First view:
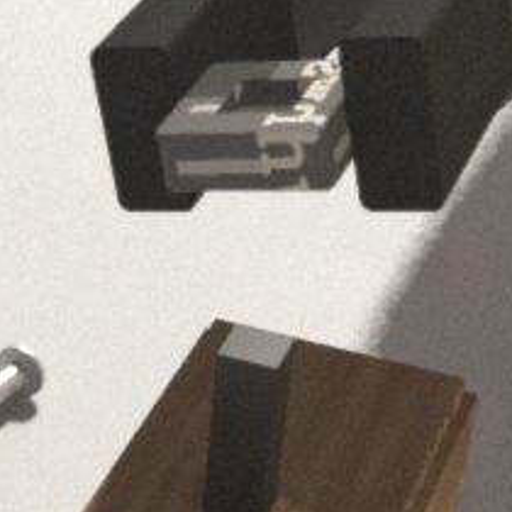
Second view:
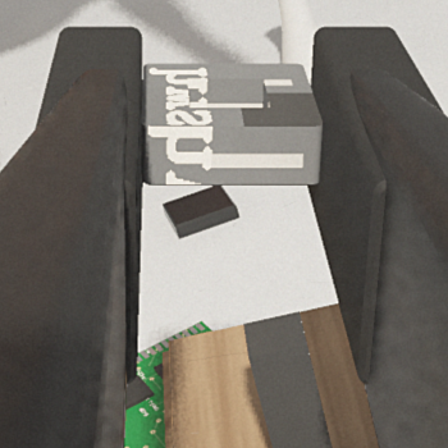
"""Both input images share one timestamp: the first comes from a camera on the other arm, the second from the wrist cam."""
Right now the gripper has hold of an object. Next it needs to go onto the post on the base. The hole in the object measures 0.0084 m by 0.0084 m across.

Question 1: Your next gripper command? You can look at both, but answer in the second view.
Swing the object's tail end 14° left, pivoting on its leading end. Move the object 1 mm closer to the camera. Then guide it straight on.
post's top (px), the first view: (256, 345)
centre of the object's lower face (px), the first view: (275, 154)
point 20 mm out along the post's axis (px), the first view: (273, 185)
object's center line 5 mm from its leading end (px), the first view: (268, 110)
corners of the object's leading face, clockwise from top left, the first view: (223, 120), (383, 116), (333, 192), (164, 193)
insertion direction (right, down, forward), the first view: [-0.04, 0.84, 0.54]
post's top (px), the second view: (274, 333)
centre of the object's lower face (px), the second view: (226, 149)
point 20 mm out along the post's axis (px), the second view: (236, 186)
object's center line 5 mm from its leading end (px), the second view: (227, 107)
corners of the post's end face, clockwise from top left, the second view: (243, 323), (299, 311), (307, 344), (248, 357)
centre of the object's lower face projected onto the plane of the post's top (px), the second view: (272, 329)
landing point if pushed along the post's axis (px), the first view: (254, 349)
